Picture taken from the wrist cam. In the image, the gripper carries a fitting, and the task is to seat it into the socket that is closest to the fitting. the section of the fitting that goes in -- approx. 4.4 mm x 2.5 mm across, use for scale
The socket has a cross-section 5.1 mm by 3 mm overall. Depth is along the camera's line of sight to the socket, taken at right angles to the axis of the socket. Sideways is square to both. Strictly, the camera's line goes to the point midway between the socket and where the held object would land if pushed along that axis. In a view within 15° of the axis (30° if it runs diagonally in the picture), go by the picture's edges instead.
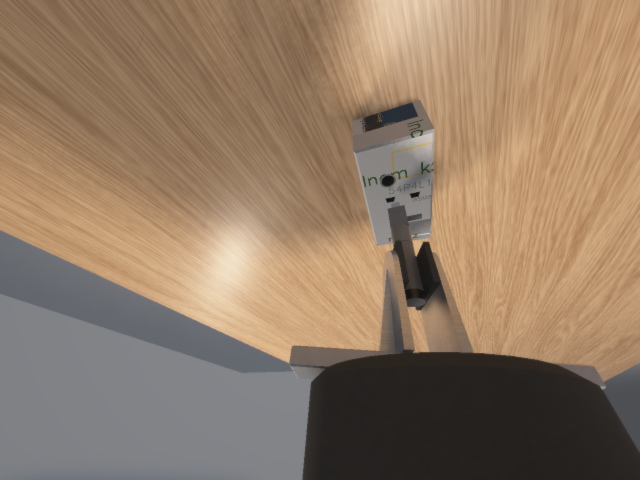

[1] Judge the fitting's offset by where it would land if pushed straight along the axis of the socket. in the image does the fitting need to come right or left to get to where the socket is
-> left
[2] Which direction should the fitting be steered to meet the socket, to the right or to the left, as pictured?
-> It should be steered to the left.
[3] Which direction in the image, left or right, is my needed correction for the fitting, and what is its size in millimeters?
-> Left, 2 mm
